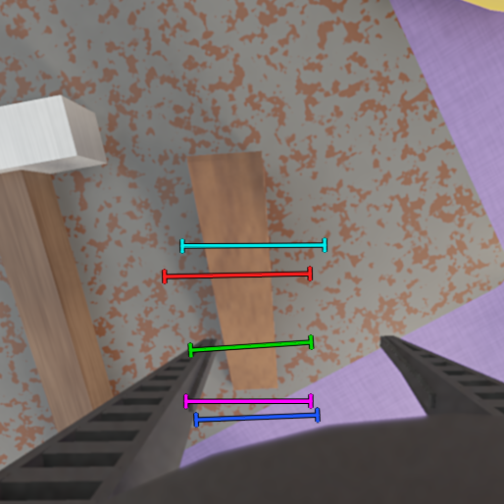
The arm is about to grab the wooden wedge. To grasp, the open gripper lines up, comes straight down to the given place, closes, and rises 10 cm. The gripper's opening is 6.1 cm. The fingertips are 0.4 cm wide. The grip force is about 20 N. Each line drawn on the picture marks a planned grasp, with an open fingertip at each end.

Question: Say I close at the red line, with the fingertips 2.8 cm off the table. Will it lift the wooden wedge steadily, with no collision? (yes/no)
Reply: yes
